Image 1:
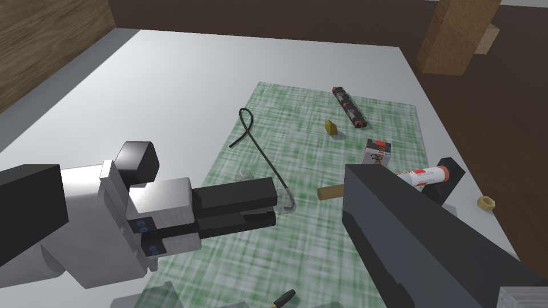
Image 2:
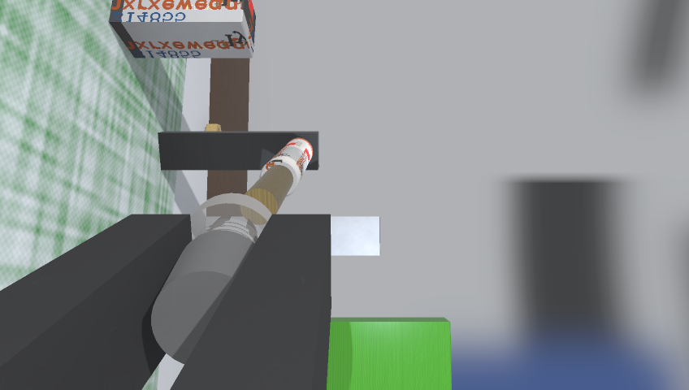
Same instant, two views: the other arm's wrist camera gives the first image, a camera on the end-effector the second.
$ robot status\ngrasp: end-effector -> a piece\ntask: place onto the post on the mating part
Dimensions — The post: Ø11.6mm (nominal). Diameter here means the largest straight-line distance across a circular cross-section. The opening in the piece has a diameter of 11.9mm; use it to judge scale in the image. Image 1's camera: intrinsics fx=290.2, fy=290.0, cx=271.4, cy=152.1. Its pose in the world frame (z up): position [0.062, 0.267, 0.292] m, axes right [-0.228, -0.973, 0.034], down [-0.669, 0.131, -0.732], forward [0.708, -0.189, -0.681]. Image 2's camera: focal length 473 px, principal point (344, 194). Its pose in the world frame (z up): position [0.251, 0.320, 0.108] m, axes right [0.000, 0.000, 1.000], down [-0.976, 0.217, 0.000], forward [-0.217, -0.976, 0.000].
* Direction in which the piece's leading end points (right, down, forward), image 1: [0.96, -0.03, 0.28]
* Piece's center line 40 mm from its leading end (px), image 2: (210, 307)
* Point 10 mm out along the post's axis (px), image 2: (252, 215)
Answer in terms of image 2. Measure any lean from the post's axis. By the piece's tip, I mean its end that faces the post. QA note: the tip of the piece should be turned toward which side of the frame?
Right
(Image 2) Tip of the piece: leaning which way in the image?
Left
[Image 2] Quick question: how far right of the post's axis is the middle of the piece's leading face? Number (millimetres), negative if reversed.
-1
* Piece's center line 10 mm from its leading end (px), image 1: (279, 201)
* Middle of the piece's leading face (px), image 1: (289, 200)
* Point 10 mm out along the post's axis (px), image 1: (308, 196)
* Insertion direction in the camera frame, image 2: [0.00, -0.22, 0.98]
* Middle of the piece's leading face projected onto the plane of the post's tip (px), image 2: (254, 208)
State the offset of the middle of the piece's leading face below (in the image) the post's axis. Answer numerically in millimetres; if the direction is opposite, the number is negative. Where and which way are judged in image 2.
1
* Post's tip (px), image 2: (258, 206)
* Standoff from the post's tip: 28 mm
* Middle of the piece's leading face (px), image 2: (233, 236)
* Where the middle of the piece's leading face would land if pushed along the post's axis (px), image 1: (319, 195)
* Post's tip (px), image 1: (319, 194)
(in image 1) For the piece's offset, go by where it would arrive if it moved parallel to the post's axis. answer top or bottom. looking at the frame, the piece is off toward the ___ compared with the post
bottom
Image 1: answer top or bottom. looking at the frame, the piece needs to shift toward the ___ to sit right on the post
top
